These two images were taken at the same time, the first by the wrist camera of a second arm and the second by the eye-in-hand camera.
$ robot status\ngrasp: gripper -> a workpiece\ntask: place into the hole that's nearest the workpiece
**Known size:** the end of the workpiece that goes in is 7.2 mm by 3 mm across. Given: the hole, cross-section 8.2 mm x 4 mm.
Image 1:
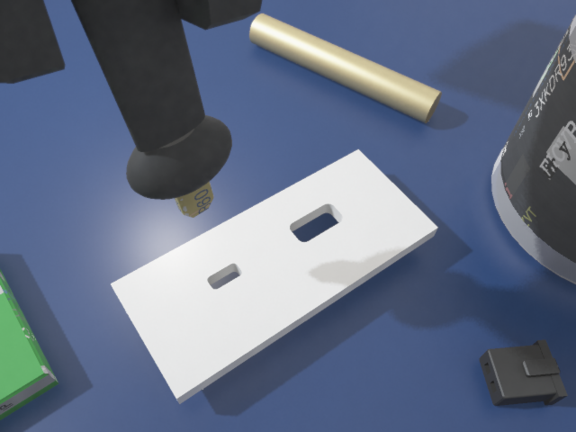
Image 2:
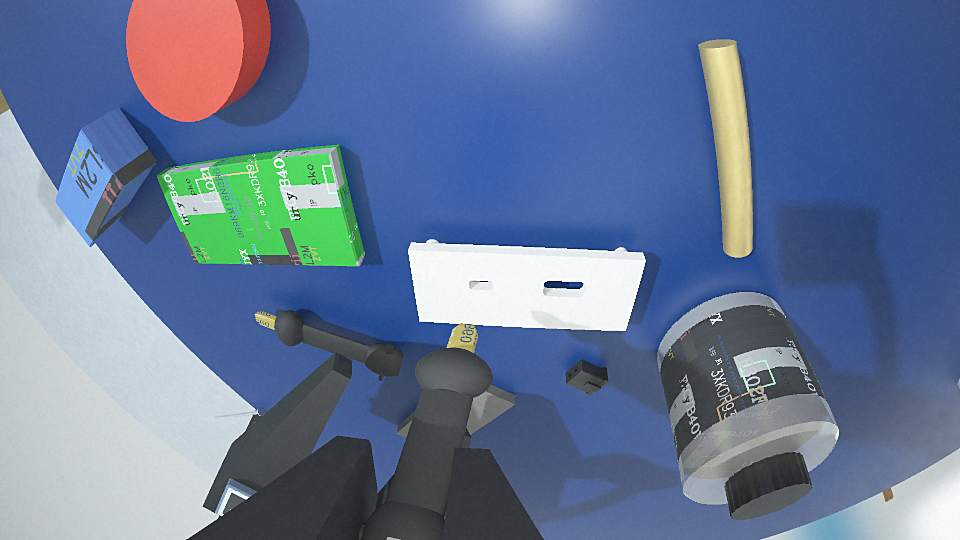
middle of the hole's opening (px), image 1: (224, 276)
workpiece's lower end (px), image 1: (198, 210)
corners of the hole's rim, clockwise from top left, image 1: (205, 278), (234, 261), (243, 273), (214, 291)
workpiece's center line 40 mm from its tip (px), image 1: (146, 56)
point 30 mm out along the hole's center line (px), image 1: (213, 201)
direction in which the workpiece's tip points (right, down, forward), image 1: [0.04, 0.53, 0.85]
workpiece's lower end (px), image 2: (467, 325)
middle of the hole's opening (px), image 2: (481, 285)
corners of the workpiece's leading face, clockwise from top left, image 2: (460, 322), (474, 324), (474, 328), (460, 327)
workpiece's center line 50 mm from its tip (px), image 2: (419, 491)
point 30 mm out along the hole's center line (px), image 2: (470, 355)
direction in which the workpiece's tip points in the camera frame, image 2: [0.18, -0.61, 0.77]
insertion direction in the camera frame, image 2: [0.10, -0.62, 0.78]
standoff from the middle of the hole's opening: 22.9 mm
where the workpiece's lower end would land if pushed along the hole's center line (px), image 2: (476, 274)
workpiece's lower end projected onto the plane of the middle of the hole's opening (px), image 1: (209, 265)
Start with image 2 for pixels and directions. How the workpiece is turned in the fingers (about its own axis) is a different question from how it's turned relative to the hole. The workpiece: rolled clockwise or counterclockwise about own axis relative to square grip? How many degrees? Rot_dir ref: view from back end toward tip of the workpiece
counterclockwise, 5°
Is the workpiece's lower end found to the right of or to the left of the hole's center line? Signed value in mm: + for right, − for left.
-2.2
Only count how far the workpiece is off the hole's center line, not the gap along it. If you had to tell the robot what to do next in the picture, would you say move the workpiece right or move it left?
I'd say move it right.
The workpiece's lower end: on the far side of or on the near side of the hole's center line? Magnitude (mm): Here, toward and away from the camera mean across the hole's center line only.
near side, 4.3 mm
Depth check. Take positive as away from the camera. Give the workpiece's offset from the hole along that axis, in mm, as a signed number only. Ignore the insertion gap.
-4.3
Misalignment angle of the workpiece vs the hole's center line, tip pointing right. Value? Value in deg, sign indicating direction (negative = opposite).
5
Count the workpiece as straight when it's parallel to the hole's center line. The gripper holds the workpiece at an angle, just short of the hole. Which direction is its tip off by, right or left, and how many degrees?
Right, 5 degrees
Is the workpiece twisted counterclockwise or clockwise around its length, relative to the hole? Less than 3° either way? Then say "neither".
neither
